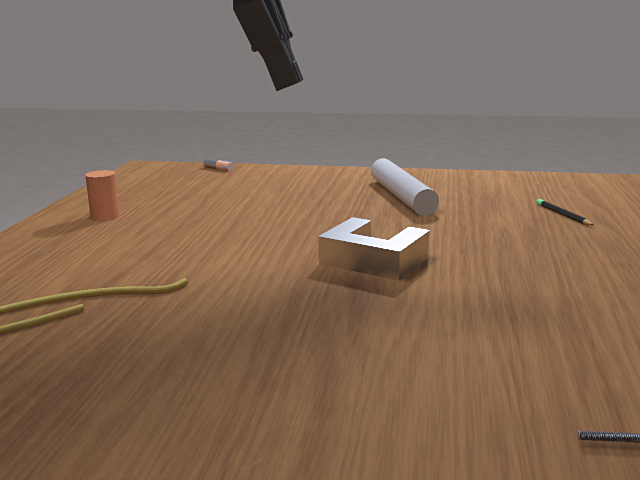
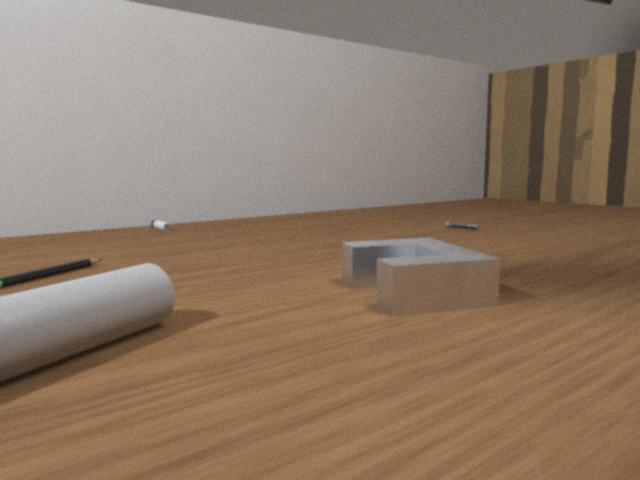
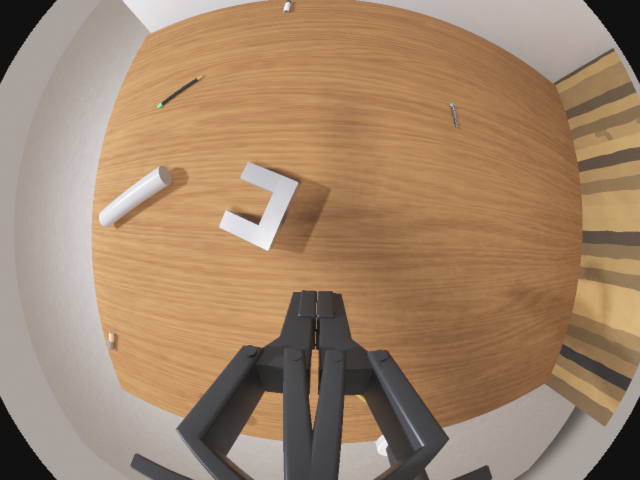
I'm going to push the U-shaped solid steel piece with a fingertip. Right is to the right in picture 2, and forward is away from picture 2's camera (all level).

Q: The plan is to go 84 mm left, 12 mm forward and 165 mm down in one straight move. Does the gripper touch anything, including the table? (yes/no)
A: yes
